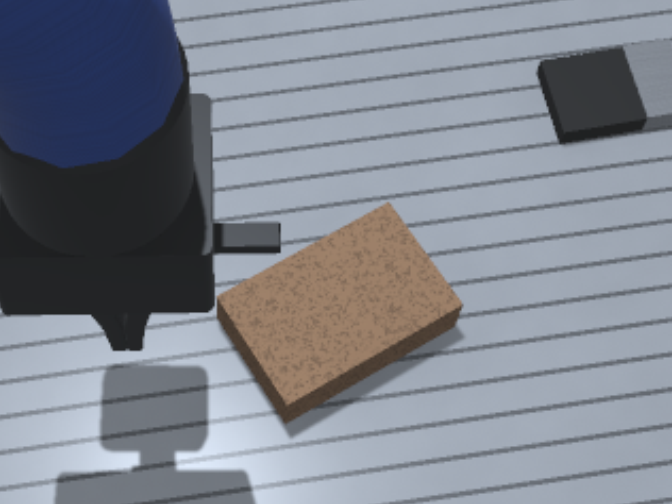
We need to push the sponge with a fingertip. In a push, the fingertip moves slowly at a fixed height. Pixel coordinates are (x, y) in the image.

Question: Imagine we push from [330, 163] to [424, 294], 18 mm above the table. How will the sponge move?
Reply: It slides, and turns clockwise by about 40° (seen from above).
